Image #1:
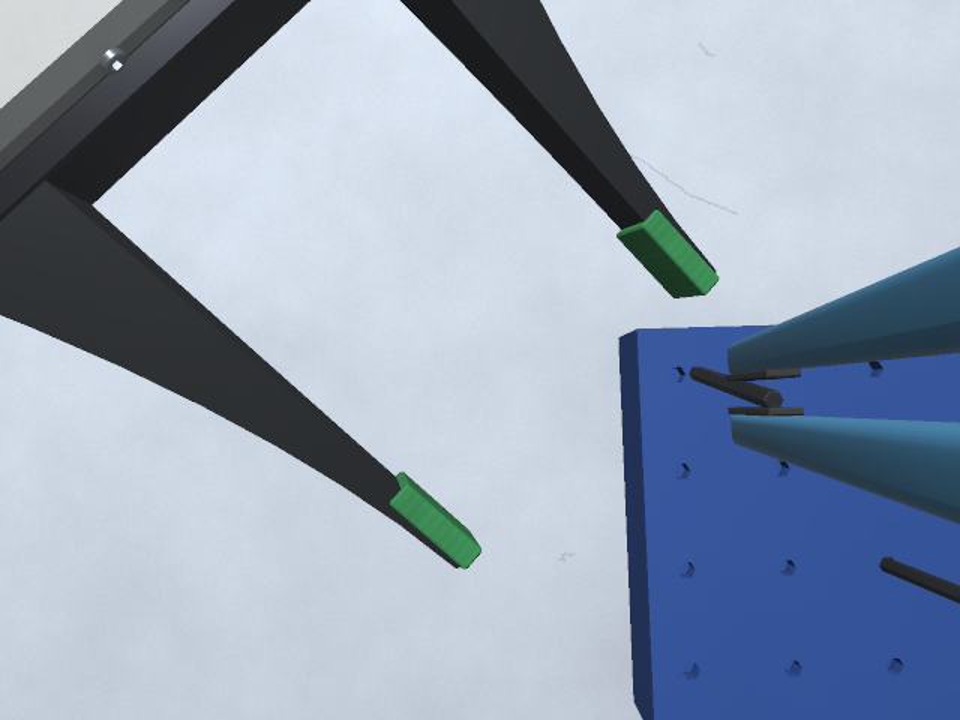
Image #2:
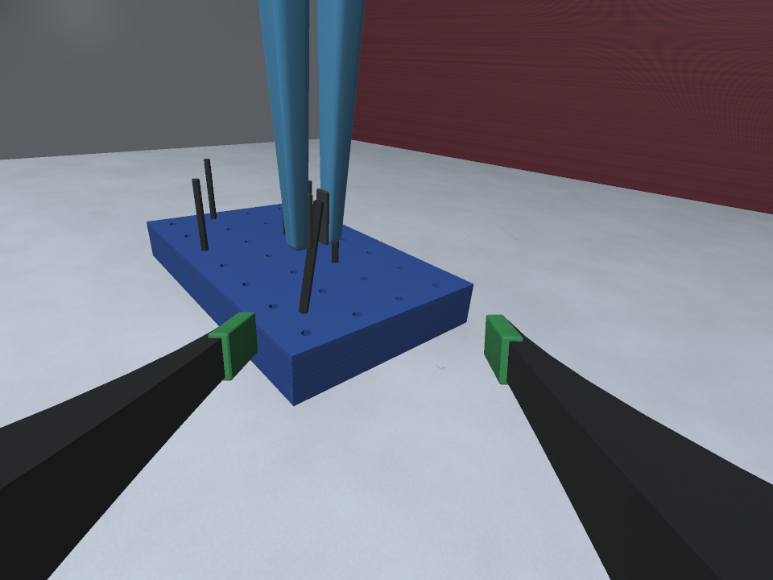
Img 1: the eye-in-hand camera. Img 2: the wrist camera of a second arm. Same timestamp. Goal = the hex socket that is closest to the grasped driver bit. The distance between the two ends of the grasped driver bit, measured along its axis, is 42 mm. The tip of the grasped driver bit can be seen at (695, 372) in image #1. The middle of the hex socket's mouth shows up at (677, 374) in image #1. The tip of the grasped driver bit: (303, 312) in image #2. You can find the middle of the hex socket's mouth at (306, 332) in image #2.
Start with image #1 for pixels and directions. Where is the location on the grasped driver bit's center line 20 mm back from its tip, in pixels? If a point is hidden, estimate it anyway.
(727, 384)
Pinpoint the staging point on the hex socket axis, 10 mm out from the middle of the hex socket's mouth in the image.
(689, 373)
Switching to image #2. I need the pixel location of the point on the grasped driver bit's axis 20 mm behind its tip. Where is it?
(310, 261)
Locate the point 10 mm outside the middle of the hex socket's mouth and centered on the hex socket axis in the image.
(306, 309)
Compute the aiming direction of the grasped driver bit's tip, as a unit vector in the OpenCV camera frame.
[-0.20, 0.92, 0.35]
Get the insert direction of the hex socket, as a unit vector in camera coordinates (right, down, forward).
[-0.07, 0.89, 0.45]
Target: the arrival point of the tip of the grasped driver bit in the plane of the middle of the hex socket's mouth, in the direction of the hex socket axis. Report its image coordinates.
(303, 330)
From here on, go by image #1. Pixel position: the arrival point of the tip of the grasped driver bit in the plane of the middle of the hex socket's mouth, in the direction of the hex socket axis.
(685, 374)
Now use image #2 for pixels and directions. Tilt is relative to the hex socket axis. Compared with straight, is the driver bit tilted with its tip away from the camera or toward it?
It's tilted with its tip toward the camera.
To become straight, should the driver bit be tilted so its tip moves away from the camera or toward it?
It should be tilted so its tip moves away from the camera.
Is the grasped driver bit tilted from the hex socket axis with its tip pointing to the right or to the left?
left
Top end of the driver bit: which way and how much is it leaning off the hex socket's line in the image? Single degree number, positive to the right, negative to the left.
8°
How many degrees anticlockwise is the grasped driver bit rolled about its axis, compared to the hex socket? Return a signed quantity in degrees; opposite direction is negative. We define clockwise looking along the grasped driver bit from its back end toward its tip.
0
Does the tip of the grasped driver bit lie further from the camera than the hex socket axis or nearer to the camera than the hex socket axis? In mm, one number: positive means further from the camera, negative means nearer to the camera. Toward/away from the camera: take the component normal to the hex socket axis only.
2
